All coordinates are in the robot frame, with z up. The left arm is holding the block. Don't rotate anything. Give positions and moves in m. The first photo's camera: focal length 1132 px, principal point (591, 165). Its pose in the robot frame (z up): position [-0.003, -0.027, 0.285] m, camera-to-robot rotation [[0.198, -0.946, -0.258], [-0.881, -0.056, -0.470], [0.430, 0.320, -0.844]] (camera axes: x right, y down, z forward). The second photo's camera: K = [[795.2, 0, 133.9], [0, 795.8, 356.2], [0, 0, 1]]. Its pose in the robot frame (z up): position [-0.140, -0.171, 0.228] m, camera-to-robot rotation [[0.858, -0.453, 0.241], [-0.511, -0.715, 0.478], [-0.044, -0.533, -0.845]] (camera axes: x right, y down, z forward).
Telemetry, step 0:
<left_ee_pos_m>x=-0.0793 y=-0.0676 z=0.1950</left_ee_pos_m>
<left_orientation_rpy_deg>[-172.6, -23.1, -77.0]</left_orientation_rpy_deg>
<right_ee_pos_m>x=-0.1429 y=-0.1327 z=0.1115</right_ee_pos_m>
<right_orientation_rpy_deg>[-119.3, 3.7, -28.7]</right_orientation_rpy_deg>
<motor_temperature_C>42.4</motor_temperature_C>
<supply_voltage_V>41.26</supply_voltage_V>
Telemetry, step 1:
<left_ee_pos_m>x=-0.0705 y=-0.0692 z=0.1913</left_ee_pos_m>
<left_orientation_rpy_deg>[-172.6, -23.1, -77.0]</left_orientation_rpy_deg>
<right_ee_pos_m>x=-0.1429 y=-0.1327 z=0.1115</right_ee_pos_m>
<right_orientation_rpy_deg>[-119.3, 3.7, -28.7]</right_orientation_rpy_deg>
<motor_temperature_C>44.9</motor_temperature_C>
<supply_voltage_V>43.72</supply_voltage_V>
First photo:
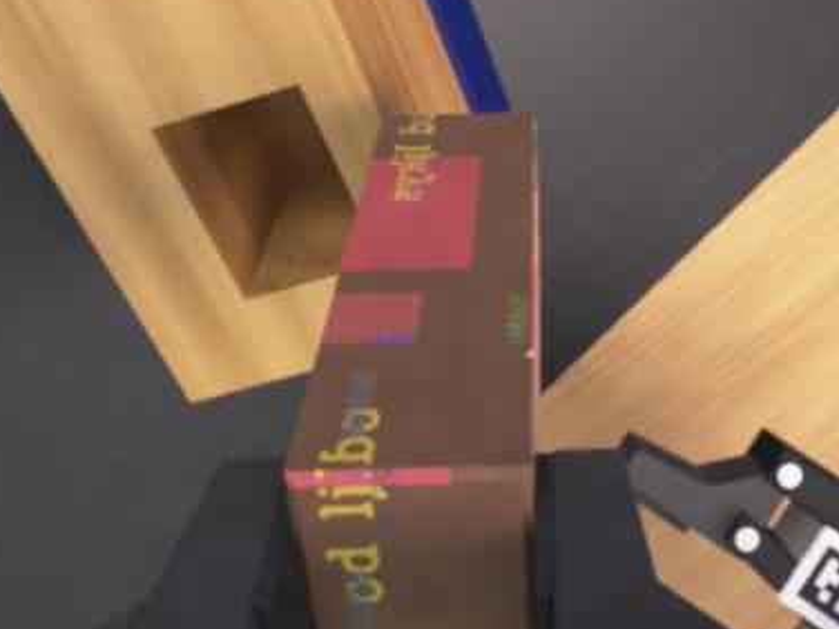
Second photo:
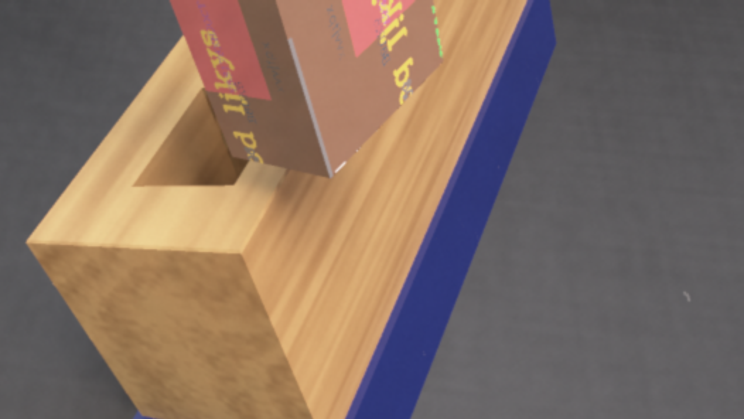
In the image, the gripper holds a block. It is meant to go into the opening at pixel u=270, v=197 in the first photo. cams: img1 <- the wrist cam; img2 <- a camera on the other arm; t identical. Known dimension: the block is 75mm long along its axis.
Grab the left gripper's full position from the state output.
x=-0.0705 y=-0.0692 z=0.1913
